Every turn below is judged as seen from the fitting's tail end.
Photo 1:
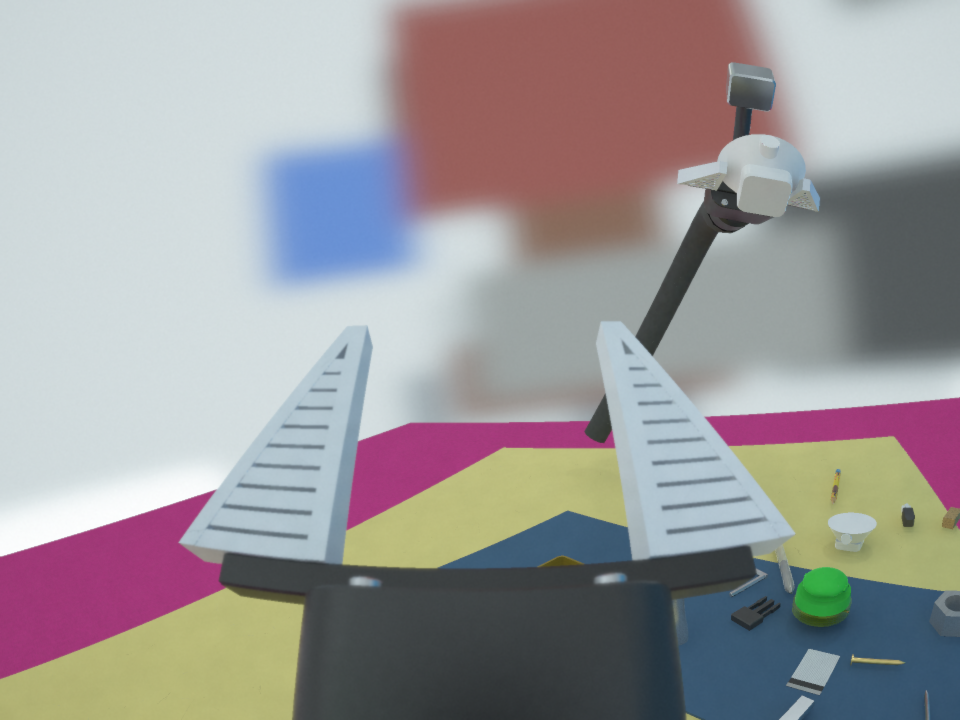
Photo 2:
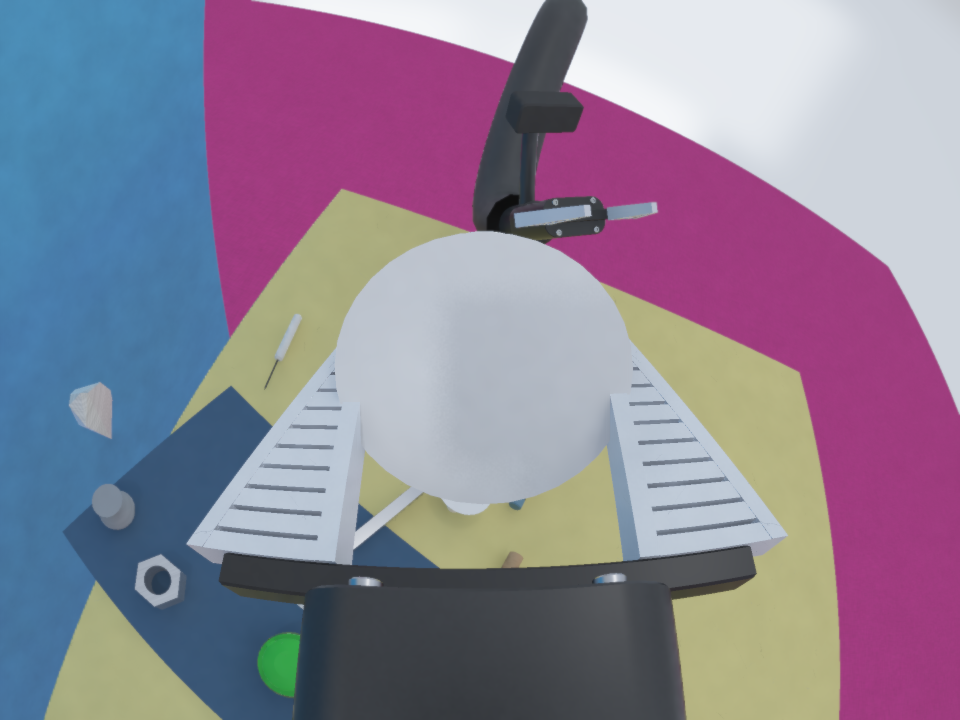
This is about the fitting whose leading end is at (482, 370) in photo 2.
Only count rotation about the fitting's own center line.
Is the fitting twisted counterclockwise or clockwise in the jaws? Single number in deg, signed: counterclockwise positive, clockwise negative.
-2
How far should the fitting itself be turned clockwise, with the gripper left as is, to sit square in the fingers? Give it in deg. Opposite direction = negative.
-2
